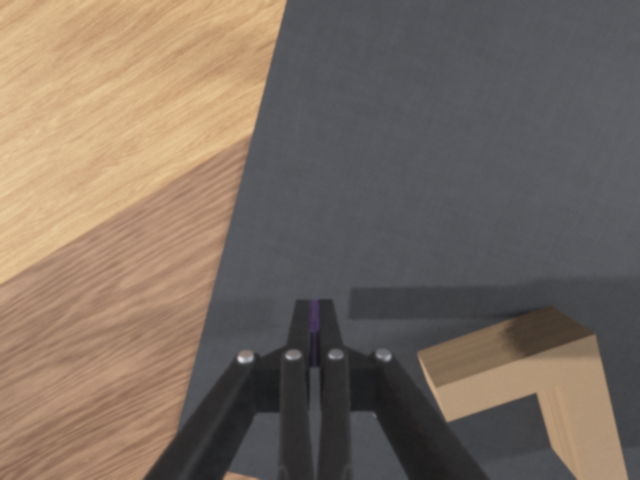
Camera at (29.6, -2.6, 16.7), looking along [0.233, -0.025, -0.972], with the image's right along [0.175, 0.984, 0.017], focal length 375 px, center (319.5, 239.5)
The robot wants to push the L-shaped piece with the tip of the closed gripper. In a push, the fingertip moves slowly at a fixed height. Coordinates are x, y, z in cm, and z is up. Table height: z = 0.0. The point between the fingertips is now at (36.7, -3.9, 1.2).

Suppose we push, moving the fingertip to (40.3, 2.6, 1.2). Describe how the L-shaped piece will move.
It slides, and turns counterclockwise by about 15° (seen from above).

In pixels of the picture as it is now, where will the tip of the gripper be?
(464, 361)

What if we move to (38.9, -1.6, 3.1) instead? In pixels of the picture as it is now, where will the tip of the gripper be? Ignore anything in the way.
(378, 374)

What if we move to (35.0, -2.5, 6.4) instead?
(349, 332)
